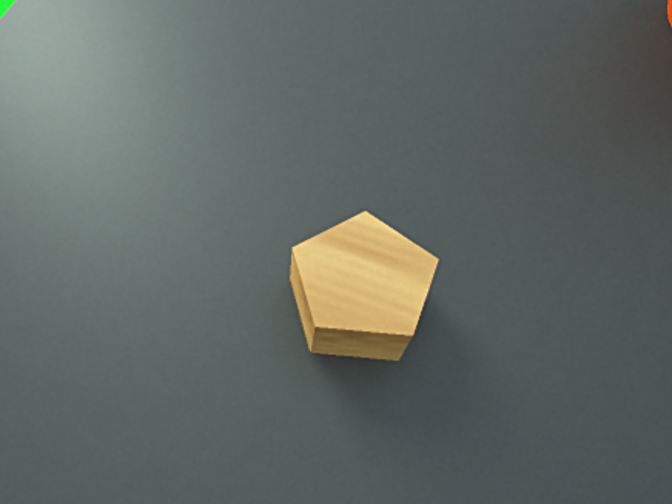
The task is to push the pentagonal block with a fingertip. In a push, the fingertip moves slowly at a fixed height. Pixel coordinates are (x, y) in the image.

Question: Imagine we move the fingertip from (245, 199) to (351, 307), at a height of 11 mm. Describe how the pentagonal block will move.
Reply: It slides, and turns counterclockwise by about 35° (seen from above).
